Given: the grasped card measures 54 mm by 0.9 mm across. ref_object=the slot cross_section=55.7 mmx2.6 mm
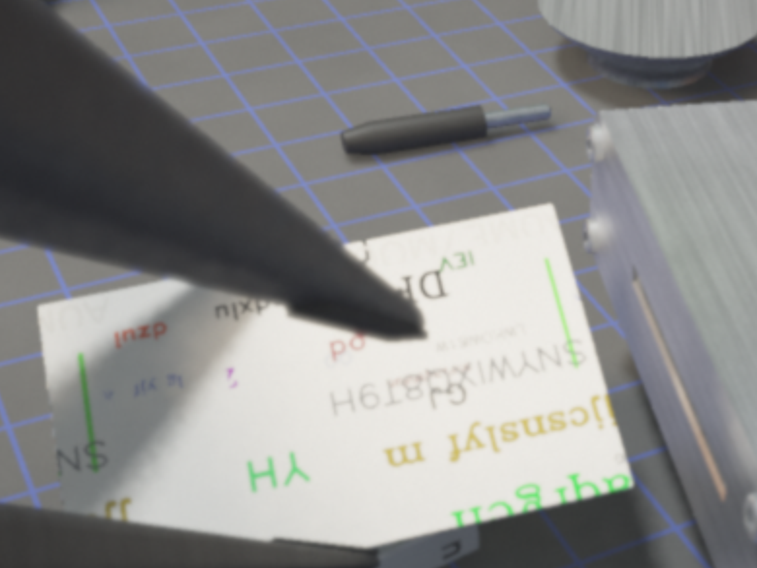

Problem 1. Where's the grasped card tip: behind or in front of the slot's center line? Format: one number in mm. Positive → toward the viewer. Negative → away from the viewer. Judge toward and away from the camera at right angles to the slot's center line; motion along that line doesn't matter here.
-8

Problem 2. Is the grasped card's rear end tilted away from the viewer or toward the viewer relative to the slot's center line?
away

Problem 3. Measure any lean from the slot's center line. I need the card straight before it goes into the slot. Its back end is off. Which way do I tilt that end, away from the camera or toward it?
Toward the camera.

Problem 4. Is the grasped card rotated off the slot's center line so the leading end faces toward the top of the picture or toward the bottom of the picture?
up

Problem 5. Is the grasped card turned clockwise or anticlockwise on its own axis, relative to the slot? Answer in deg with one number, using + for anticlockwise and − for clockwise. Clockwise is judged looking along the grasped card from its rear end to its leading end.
-23.1

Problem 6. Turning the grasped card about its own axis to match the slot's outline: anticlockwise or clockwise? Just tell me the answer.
anticlockwise
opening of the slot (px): [674, 373]
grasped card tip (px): [591, 340]
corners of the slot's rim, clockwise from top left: [634, 269], [724, 482], [722, 495], [633, 281]
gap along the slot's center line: 11 mm
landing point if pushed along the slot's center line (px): [658, 333]
